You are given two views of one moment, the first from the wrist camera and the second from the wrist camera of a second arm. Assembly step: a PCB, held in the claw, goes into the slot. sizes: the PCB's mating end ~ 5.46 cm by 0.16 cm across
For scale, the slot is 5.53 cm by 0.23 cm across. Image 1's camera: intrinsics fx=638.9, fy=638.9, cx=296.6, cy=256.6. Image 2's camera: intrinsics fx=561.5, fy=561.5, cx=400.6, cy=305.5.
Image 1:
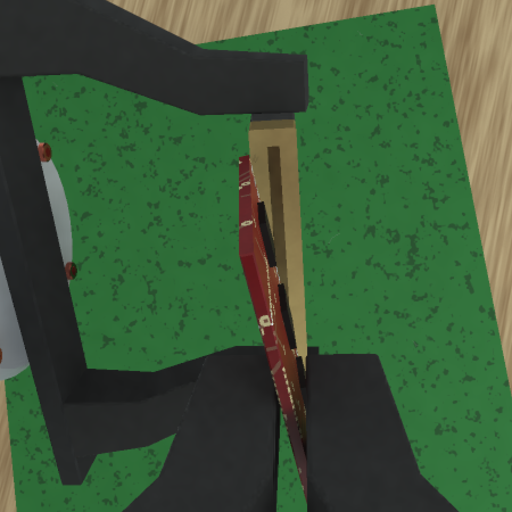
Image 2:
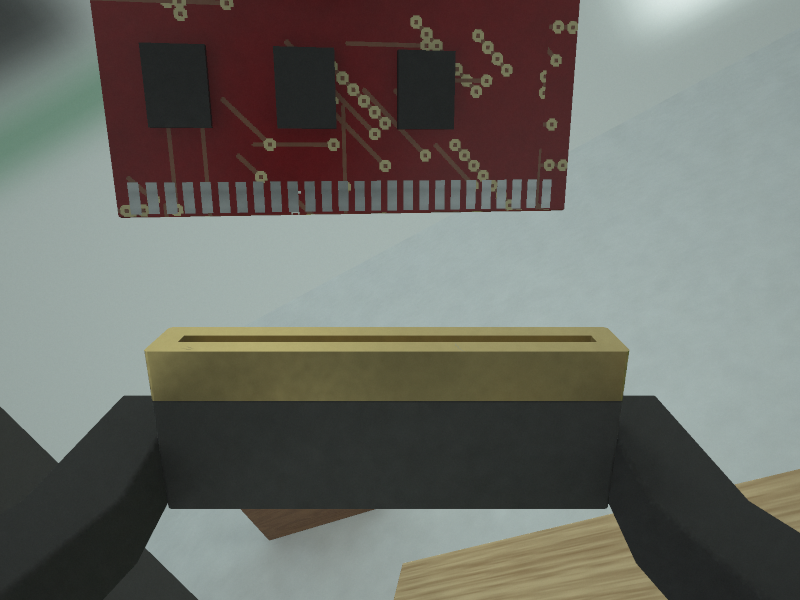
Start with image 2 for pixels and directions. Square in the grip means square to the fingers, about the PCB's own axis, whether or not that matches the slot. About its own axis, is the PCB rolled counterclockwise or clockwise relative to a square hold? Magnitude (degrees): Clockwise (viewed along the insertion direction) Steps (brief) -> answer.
Across its leading end, its midline runs from (127, 217) to (556, 210)
Square in the fingers, that would run from (143, 212) to (569, 214)
So it's rolled about 11° counterclockwise
Answer: counterclockwise, 11°
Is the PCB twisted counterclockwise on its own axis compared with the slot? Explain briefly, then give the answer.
Across its leading end, its midline runs from (127, 217) to (556, 210)
Matched to the slot, that would run from (140, 213) to (567, 213)
So it's rolled about 9° counterclockwise
Answer: yes
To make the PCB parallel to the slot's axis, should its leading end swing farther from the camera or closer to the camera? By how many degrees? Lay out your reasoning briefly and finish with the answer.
If it were straight, the PCB would be seen about 81° from end-on
It's seen about 84° from end-on
Its rear end leans 84 - 81 = 3° farther from the camera, so its leading end points closer to the camera
Answer: farther, 3°
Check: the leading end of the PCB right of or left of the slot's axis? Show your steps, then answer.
Leading end at (354, 213), slot at (387, 338)
Gap along the axis ≈ 16.8 mm
Pushed straight in, it lands at (357, 338)
Its miss has a component of 30.2 px left
Scale that way ≈ 7.48 px/mm
Offset = 30.2 / 7.48 = 4.0 mm
Answer: left
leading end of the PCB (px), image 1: (280, 301)
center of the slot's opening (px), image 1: (281, 279)
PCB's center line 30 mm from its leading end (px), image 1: (293, 409)
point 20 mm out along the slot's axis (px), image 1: (282, 331)
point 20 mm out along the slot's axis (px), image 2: (386, 186)
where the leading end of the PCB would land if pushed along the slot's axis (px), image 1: (280, 261)
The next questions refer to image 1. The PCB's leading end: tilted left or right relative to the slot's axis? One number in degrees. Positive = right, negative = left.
-3
